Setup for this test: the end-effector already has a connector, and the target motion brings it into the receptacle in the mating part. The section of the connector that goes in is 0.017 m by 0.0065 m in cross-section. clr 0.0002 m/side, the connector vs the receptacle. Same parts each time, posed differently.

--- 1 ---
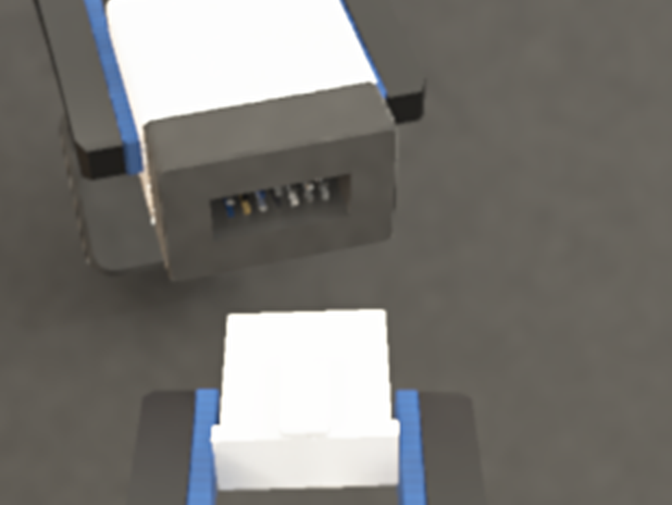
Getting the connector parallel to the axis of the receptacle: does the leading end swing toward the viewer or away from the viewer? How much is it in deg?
12 deg toward
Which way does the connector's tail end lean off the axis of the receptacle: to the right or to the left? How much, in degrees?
12 deg left
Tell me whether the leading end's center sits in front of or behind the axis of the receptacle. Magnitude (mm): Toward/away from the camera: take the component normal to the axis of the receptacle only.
1.2 mm in front
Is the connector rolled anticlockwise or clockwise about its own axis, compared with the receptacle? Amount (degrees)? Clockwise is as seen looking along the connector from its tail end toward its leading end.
1 deg anticlockwise
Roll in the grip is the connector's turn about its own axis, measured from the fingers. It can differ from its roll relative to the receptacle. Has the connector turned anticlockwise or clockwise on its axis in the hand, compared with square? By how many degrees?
3 deg anticlockwise
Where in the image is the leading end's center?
[307, 334]
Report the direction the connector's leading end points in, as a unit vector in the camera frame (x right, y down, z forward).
[0.00, -0.67, 0.74]

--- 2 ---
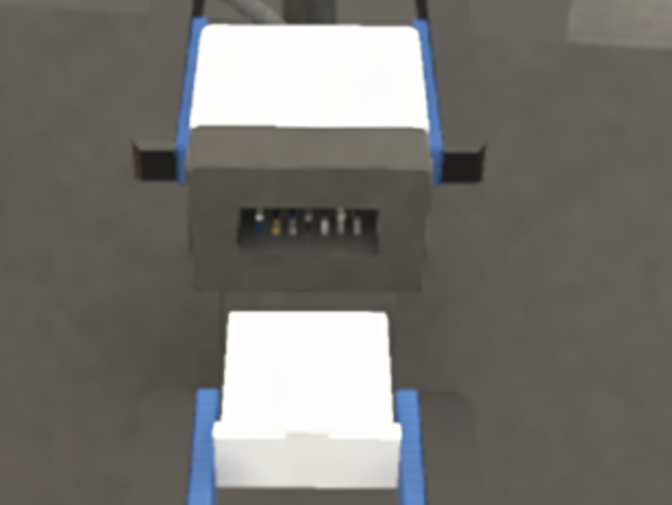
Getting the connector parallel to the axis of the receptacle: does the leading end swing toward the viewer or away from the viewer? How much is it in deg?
0 deg
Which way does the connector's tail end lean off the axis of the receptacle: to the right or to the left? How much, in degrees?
0 deg
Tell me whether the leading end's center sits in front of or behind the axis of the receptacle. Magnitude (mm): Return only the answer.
0.0 mm
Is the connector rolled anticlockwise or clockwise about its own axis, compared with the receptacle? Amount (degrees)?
0 deg
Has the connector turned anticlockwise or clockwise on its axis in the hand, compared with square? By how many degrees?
0 deg
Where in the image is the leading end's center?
[307, 334]
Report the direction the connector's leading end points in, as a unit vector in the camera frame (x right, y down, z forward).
[0.00, -0.67, 0.74]

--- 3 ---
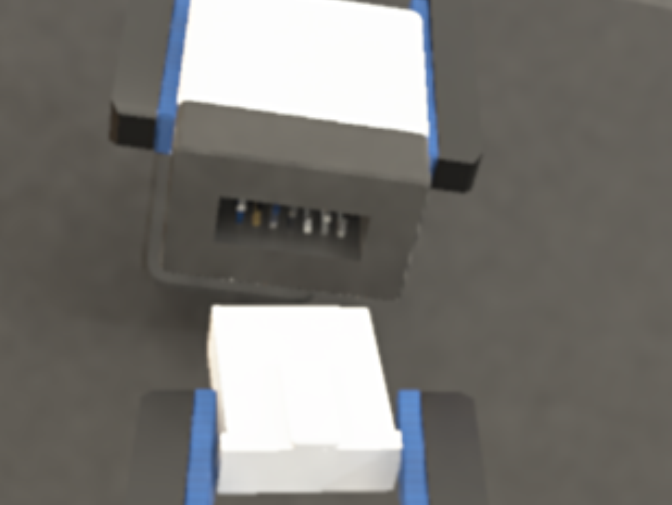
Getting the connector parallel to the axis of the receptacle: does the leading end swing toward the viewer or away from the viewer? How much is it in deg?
1 deg away
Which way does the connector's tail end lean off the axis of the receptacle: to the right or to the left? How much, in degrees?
9 deg right
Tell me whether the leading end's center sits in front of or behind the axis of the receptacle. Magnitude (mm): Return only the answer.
2.9 mm behind
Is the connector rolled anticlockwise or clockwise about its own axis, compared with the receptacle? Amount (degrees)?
1 deg anticlockwise
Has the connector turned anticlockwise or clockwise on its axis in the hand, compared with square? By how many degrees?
8 deg clockwise
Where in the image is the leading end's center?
[286, 327]
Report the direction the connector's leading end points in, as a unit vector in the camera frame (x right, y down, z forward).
[-0.13, -0.75, 0.64]

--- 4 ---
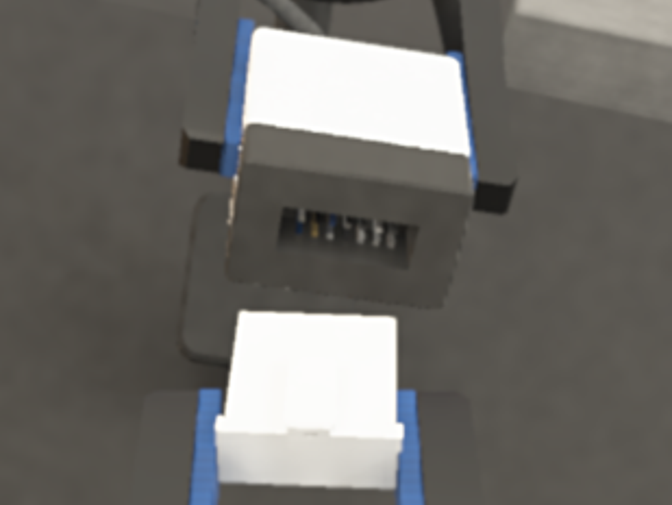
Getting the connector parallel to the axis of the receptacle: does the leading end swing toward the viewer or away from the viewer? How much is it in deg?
1 deg toward
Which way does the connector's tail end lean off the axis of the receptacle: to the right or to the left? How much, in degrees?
2 deg left
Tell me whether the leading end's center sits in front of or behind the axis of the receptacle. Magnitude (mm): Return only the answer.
4.0 mm in front
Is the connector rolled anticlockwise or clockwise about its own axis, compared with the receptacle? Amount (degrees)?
8 deg anticlockwise
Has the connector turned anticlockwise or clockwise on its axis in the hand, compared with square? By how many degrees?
0 deg
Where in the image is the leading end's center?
[317, 337]
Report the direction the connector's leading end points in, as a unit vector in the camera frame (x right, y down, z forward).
[0.04, -0.65, 0.76]

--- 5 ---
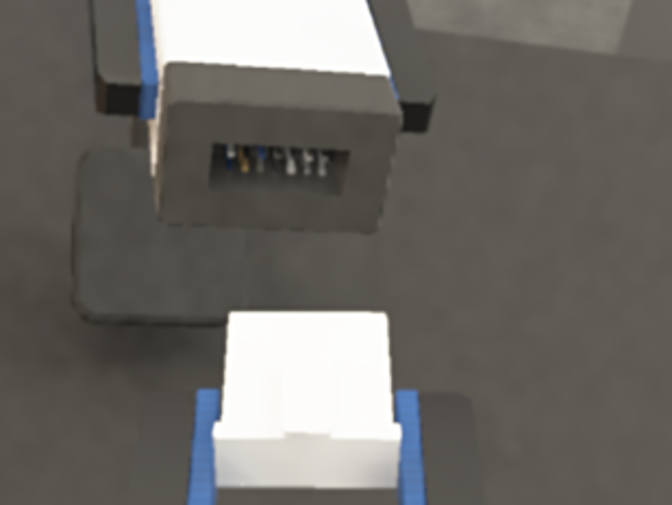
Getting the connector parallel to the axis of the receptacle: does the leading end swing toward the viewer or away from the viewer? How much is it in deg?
2 deg toward
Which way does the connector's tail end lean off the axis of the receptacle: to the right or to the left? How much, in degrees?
7 deg left
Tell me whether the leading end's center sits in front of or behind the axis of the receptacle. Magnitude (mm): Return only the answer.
1.6 mm behind
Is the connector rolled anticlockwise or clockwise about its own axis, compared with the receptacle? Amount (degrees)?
8 deg anticlockwise
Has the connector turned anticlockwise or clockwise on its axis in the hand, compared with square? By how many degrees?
0 deg
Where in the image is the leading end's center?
[307, 334]
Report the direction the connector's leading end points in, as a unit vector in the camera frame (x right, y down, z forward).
[0.00, -0.67, 0.74]

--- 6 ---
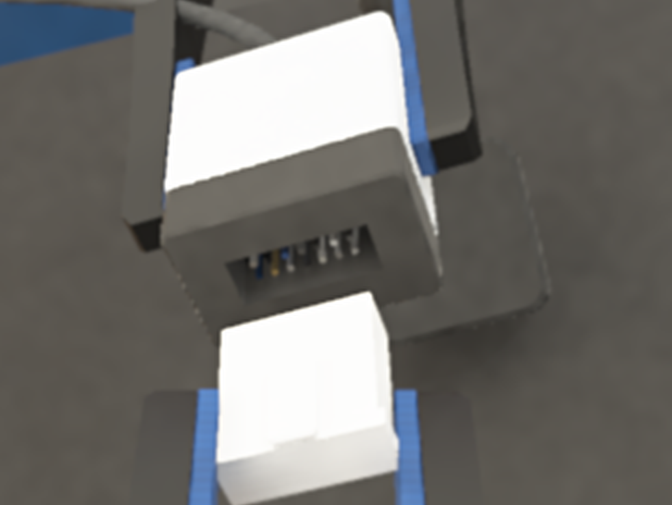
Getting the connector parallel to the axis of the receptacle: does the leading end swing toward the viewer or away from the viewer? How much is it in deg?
0 deg
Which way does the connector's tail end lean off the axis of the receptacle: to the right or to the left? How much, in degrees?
0 deg
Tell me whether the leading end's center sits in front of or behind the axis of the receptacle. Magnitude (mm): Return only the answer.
0.0 mm
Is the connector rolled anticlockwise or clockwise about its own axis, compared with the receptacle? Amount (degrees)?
0 deg
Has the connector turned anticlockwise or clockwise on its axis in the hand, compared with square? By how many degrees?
19 deg anticlockwise
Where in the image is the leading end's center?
[304, 331]
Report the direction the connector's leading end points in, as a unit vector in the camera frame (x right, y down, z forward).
[-0.01, -0.71, 0.70]

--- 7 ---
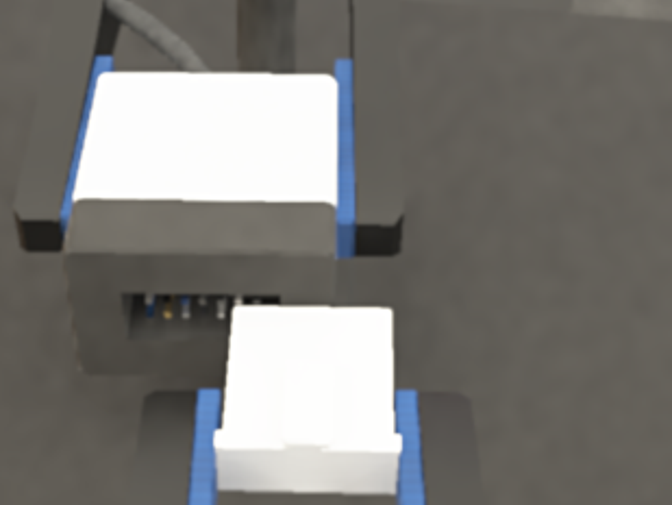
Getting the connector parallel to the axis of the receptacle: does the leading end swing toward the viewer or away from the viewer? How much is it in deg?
4 deg away
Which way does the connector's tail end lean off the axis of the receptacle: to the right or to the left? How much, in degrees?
0 deg
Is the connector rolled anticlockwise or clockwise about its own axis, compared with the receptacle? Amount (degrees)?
0 deg
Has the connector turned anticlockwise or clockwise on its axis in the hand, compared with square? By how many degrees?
0 deg
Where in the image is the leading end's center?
[312, 327]
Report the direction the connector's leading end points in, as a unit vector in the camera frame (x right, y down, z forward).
[0.02, -0.75, 0.66]

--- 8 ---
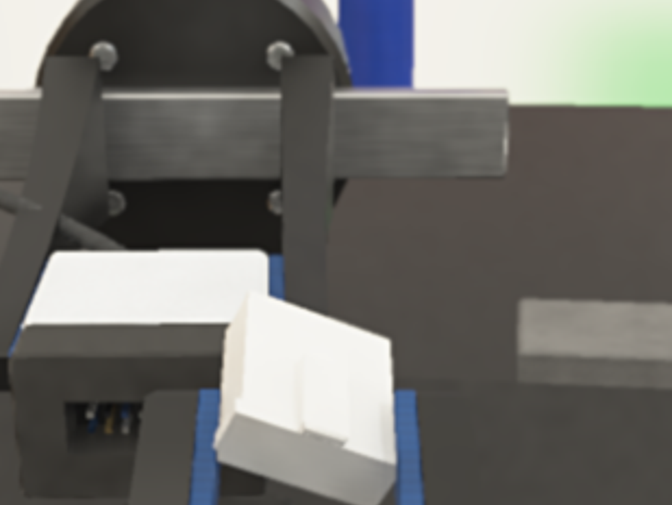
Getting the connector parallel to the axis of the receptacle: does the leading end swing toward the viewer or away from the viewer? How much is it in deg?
17 deg away
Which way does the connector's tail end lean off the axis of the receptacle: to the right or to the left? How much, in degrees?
0 deg
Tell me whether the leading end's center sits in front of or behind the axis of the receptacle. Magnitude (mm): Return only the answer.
14.0 mm in front
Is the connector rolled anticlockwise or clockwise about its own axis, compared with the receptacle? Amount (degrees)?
24 deg clockwise
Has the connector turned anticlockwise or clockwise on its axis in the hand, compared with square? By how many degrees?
24 deg clockwise
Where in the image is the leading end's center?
[307, 334]
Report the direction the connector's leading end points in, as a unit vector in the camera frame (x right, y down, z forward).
[0.00, -0.67, 0.74]
